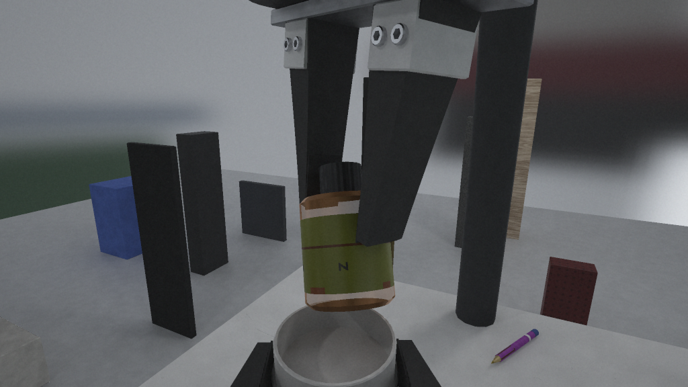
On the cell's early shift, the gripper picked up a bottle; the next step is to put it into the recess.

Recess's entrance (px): (335, 336)
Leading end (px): (350, 304)
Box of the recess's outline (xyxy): [276, 301, 392, 383]
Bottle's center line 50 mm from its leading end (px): (340, 172)
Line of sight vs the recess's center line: 49.4 deg
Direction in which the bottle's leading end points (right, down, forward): [0.08, 0.99, -0.14]
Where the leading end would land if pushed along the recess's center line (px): (350, 324)
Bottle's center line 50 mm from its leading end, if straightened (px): (352, 174)
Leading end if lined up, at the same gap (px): (335, 315)

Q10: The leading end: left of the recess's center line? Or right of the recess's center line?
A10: Right

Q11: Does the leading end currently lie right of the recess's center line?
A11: Yes

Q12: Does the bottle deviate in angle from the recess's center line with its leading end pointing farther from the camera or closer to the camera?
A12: Closer

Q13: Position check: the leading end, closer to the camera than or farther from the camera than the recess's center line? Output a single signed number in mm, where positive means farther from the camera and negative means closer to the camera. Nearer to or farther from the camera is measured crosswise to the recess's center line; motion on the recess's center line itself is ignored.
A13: 6

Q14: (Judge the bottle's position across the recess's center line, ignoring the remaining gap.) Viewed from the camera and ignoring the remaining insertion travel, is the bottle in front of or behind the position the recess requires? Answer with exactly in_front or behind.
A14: behind

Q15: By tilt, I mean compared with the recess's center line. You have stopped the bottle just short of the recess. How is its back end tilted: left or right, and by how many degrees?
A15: Left, 4.7°

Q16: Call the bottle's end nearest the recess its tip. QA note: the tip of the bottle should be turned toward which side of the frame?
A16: Left
